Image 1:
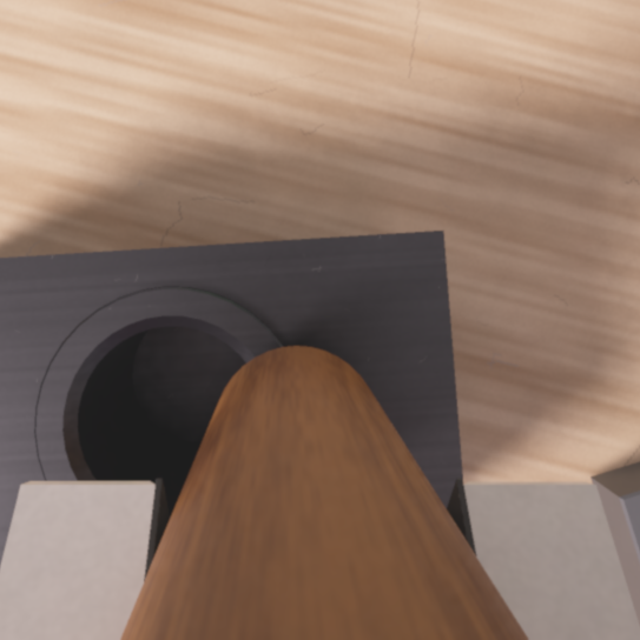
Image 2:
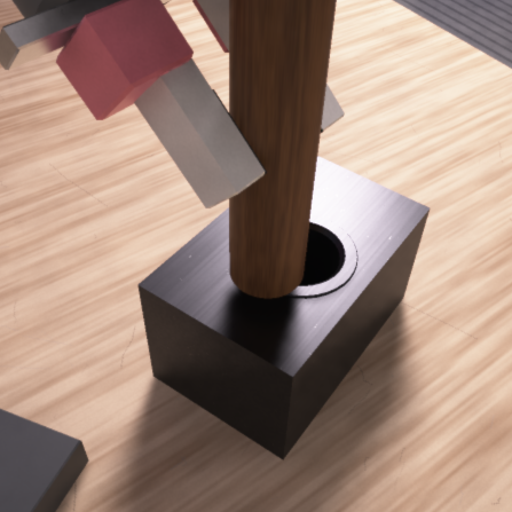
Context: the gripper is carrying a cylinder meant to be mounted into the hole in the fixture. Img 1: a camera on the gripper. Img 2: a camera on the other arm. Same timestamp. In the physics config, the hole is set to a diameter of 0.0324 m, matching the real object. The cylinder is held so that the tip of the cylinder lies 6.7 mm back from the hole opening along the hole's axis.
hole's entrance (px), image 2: [299, 251]
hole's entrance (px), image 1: [170, 423]
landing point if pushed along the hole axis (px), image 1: [295, 421]
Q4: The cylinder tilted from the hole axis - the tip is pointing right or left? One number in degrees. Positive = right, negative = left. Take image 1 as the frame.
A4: 1
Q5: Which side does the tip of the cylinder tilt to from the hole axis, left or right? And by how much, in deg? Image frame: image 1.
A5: right, 1 degree
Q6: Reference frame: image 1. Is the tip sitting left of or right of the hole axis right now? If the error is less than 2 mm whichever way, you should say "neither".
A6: right
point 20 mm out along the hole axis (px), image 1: [152, 453]
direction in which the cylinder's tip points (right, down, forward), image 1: [0.00, 0.08, 1.00]
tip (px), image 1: [297, 430]
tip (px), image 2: [266, 270]
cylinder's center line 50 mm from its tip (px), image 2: [273, 158]
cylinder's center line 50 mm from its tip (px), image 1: [306, 544]
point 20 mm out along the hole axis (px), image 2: [303, 213]
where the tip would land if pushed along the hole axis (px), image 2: [265, 282]
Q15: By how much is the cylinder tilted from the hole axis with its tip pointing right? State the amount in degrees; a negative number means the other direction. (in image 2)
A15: 0
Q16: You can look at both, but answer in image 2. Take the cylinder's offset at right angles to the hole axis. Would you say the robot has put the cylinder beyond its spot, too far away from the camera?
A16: No
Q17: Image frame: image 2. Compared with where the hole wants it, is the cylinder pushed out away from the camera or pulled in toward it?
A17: Pulled in
